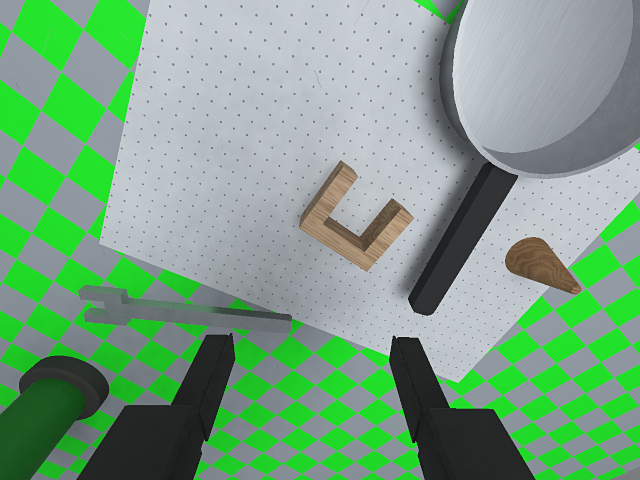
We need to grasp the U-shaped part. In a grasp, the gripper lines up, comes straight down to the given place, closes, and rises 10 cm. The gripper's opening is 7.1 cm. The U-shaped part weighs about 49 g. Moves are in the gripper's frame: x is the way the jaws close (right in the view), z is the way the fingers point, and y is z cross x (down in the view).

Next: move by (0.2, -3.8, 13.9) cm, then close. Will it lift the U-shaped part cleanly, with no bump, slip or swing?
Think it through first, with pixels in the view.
Open fingertips: (275, 189) and (360, 191)
Their height above the table: 2.1 cm
Way in: clear.
The fingers overlap it by 1.3 cm from their tips.
Width at the pads: 2.1 cm
Once gripped, the pads press on it head-on.
Weight: about 49 g
Center of mass: (349, 222), 3.3 cm horizontally from the middle of where it's gripped
The pads can hold that.
Answer: Yes.

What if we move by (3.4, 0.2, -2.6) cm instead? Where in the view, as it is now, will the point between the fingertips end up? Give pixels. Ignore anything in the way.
(403, 403)

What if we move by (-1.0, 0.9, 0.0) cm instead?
(290, 361)

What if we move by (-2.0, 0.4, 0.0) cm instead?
(269, 352)

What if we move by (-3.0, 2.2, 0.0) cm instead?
(249, 381)

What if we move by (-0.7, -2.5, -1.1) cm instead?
(295, 318)

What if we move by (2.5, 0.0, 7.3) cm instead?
(350, 269)

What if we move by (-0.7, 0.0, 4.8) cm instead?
(303, 288)
